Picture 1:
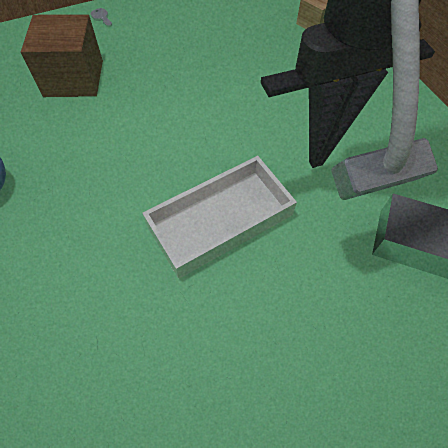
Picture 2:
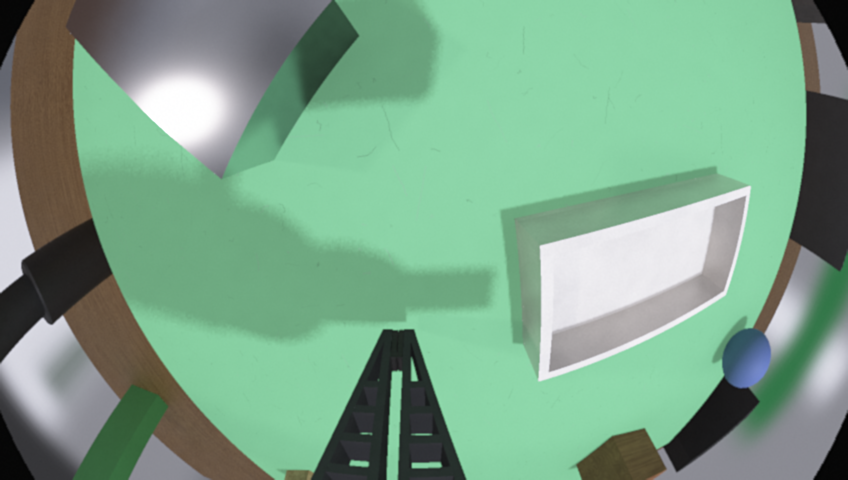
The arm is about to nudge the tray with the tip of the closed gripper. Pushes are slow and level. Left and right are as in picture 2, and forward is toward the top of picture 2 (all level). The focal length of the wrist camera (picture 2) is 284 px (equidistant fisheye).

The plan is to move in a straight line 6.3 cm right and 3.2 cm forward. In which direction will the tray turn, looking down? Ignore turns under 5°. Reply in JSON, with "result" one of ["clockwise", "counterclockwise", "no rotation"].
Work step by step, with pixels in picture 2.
The push goes from (399, 336) to (582, 253).
In picture 2, it goes mostly right.
The center of mass is at (650, 262). Projected to the push's height, it's at (655, 266).
The push's line passes above the center of mass.
Pushing right, above the center of mass, turns it clockwise.
Answer: {"result": "clockwise"}
